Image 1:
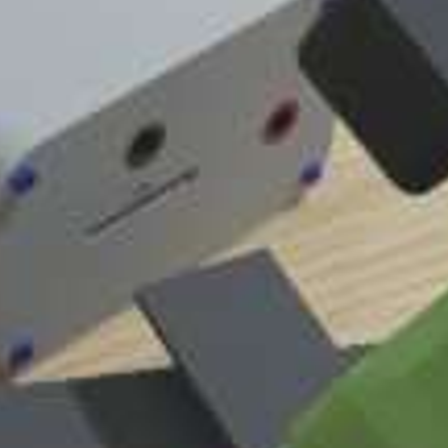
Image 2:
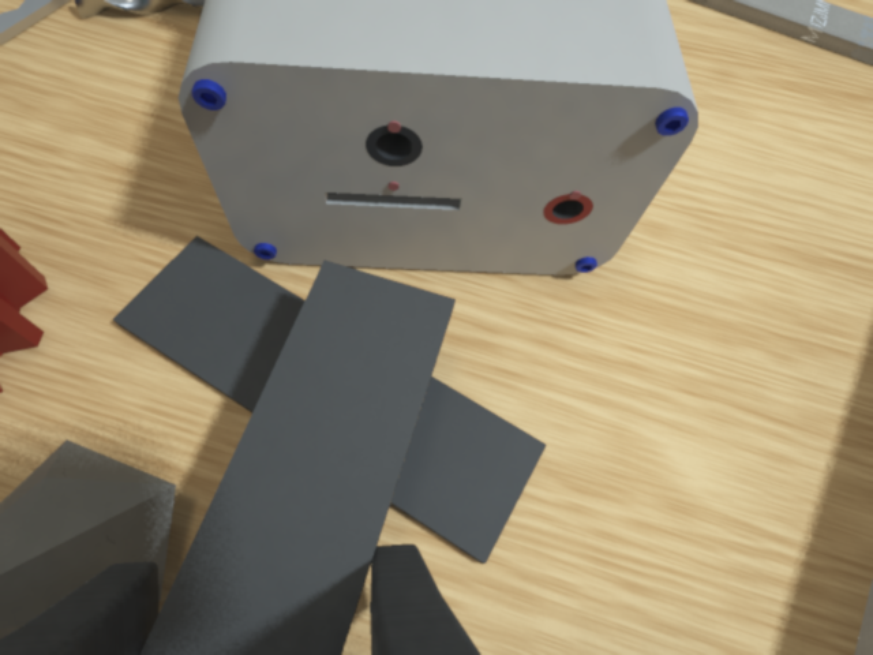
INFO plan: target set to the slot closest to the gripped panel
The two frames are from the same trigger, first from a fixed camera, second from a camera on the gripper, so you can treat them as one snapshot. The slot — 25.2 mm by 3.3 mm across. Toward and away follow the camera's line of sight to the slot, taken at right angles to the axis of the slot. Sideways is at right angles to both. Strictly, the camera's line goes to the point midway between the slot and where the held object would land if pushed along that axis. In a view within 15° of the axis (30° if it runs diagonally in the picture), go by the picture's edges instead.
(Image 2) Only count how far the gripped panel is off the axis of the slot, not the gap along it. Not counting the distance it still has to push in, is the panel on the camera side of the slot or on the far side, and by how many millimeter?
On the far side, 4 mm.
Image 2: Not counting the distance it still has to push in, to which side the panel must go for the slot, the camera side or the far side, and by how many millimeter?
To the camera side, 4 mm.
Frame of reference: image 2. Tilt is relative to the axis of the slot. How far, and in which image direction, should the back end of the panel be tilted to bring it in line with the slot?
17° to the right
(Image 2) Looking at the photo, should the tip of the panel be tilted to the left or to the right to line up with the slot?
To the left.
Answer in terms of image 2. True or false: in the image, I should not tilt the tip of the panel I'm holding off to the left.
False
